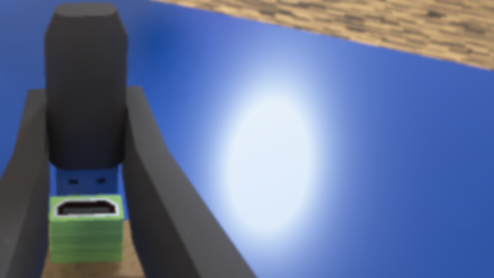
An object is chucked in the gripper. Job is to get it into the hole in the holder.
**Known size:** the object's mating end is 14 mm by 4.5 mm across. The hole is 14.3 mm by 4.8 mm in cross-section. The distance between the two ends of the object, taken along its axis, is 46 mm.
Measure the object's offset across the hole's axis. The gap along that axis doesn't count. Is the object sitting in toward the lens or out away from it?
in
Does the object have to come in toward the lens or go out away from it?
out
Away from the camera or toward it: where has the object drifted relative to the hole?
Toward it
